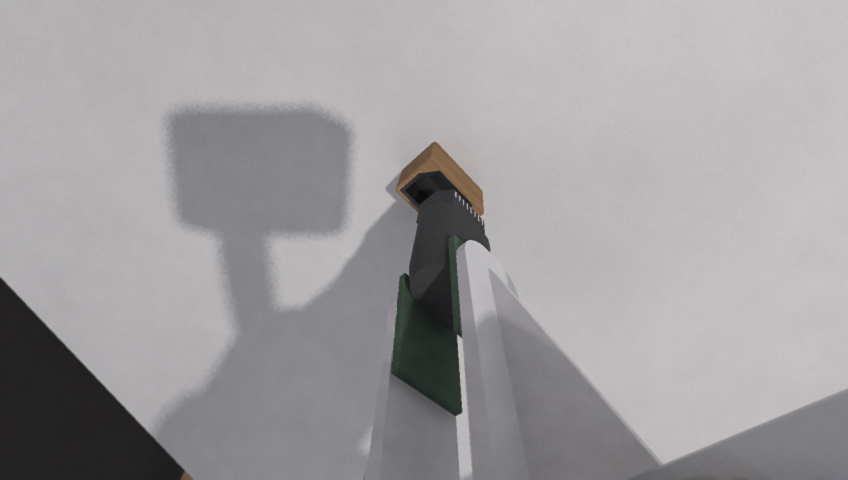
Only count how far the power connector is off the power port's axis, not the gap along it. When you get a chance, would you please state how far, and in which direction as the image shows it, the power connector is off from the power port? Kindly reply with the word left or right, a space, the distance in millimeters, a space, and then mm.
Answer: right 5 mm
